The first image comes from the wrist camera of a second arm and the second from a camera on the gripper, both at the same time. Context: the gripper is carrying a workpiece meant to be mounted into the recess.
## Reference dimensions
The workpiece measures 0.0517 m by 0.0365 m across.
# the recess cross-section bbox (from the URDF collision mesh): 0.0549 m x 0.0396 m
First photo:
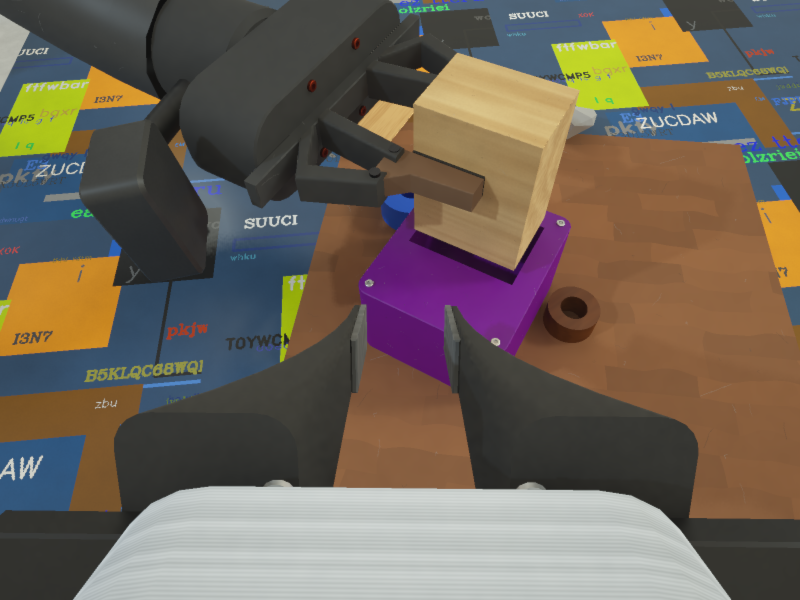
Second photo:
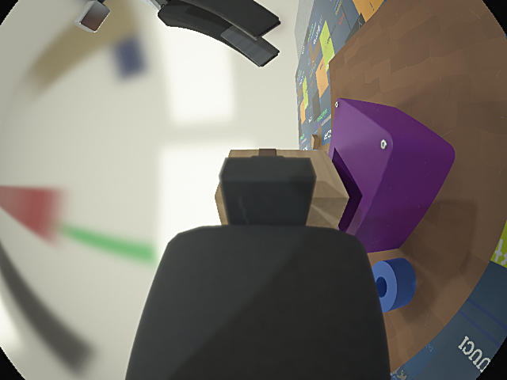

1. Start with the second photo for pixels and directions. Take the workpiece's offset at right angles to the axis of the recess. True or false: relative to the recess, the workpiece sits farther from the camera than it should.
True

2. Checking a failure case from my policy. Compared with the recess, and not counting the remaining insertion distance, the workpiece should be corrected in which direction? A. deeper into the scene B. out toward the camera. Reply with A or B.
B
